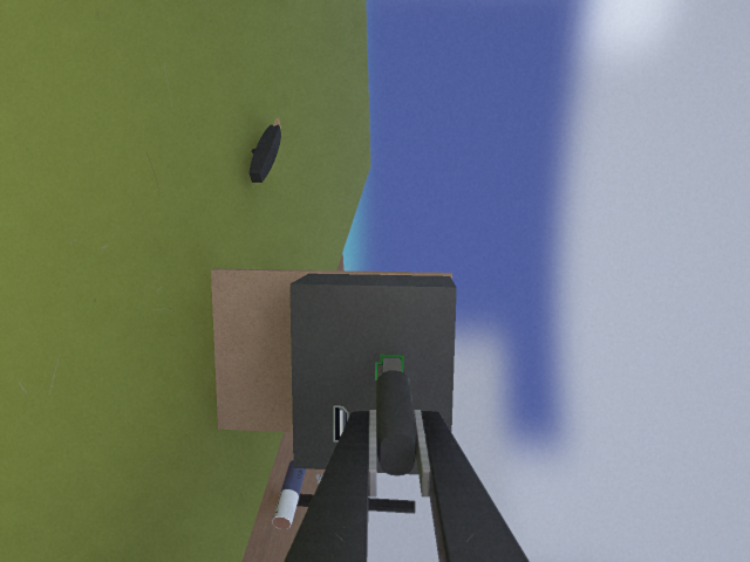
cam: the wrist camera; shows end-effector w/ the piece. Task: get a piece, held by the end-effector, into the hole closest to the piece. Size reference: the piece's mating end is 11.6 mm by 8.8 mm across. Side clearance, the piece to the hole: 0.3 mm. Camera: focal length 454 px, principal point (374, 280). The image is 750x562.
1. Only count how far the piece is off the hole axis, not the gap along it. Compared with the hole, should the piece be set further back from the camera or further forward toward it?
Further back
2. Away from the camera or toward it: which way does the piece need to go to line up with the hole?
away
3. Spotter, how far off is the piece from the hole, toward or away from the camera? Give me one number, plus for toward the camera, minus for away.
+2.1 mm
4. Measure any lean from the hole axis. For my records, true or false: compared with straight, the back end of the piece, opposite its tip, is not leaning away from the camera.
False
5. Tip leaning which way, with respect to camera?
Toward the camera.
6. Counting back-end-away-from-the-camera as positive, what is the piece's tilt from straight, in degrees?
9 degrees
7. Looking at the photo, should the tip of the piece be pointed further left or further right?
It should be pointed further right.
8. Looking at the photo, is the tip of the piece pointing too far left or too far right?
It's pointing too far left.
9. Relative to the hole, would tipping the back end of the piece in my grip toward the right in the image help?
No
